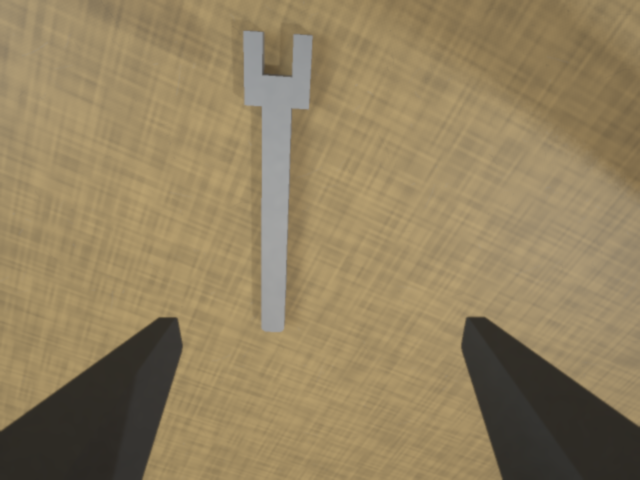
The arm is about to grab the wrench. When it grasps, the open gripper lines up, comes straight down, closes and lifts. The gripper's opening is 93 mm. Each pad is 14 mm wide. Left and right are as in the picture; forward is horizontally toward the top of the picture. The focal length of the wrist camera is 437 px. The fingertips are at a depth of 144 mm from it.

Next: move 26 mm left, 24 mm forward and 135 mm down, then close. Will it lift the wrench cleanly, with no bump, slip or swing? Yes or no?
Yes

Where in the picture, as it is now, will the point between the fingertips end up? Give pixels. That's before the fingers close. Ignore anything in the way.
[277, 148]

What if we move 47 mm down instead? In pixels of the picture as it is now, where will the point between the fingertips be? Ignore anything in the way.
[321, 260]

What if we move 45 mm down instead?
[321, 262]

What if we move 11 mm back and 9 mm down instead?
[321, 341]

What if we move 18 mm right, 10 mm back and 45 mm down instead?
[362, 282]
